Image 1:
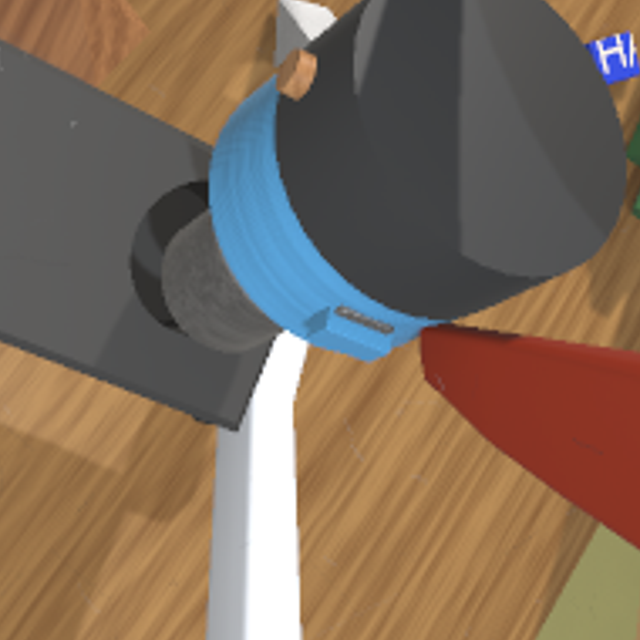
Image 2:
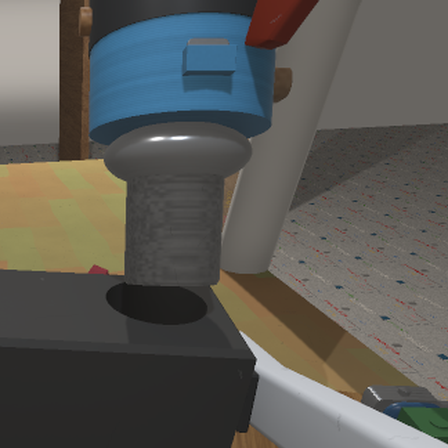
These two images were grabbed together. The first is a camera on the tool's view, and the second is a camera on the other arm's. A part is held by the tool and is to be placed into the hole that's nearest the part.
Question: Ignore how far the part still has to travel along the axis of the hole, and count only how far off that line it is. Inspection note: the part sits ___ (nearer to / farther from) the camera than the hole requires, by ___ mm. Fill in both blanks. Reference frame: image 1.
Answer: Farther from, 1.0 mm
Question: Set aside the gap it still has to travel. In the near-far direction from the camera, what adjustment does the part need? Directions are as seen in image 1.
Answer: Move it nearer the camera.
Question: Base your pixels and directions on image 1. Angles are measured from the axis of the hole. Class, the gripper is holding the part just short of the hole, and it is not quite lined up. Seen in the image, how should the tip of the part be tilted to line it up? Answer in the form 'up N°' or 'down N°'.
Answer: up 21.2°
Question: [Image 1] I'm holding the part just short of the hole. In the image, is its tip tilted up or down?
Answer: Down
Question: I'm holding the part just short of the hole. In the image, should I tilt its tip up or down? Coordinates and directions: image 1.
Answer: Up
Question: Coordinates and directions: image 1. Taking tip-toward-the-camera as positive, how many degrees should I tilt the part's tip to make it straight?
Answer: -2.8 degrees
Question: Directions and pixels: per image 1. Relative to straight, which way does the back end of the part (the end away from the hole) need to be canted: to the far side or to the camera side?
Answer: Camera side
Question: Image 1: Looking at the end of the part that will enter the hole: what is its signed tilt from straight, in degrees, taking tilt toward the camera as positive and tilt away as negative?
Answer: 2.8°
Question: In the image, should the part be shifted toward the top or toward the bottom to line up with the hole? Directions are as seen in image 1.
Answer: Toward the top
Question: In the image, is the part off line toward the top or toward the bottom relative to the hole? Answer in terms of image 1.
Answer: Toward the bottom
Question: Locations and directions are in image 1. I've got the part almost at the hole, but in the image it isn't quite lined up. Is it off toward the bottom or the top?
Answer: bottom
